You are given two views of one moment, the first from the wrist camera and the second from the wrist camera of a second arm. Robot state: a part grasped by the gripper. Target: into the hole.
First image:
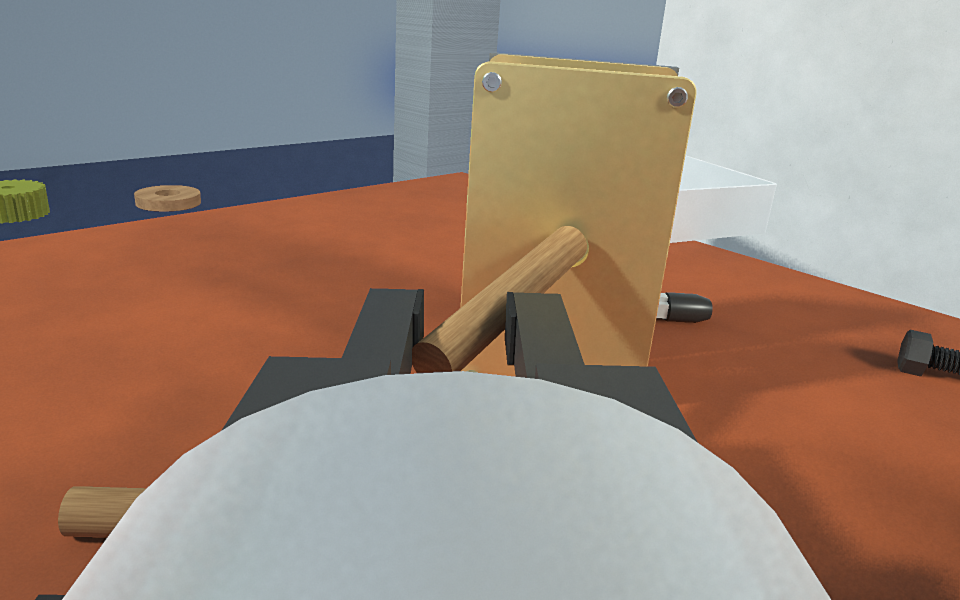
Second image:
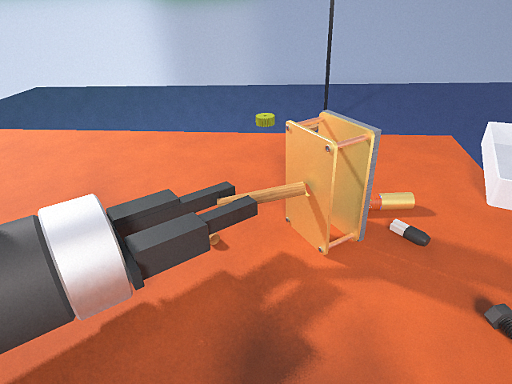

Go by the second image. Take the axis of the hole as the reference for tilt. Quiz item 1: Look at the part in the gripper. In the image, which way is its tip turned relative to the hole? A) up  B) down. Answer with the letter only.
B

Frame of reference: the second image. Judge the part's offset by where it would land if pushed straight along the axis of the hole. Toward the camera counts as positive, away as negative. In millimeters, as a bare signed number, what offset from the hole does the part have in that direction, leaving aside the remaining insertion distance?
1

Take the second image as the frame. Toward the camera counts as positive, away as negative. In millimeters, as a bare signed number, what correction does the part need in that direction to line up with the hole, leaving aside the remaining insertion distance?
-1

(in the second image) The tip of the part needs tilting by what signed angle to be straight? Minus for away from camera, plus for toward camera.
-24°

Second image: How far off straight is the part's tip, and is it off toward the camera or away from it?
24°, toward the camera

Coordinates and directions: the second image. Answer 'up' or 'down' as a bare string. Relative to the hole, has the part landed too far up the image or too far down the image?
up

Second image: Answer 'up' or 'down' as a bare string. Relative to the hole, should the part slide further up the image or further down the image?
down
